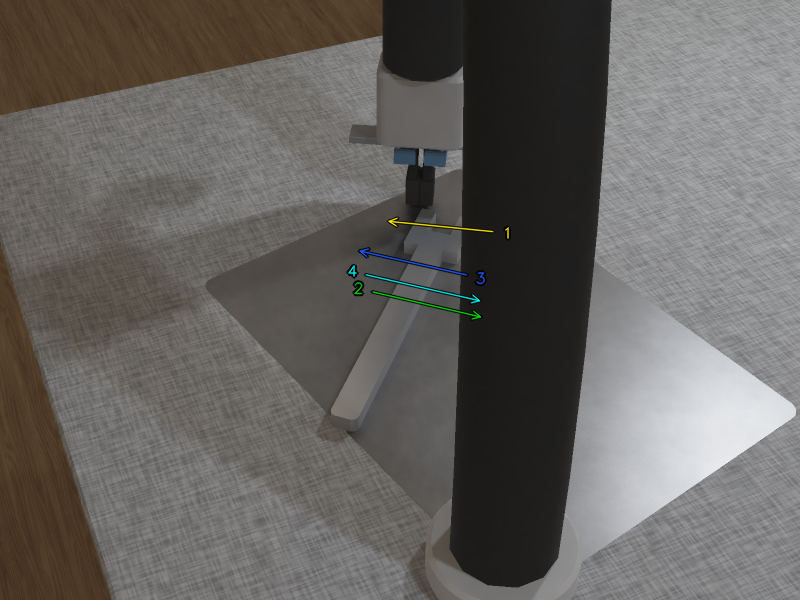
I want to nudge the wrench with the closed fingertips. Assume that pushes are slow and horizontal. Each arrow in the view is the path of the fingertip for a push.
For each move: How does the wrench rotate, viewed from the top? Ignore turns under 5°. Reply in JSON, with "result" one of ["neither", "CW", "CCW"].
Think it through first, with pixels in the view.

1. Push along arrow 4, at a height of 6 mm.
Center of mass: (405, 302)
Path: (365, 274) to (479, 300)
Looking along the push, its line passes 19 mm left of the center of mass.
Pushing on the left turns it clockwise.
Answer: {"result": "CW"}
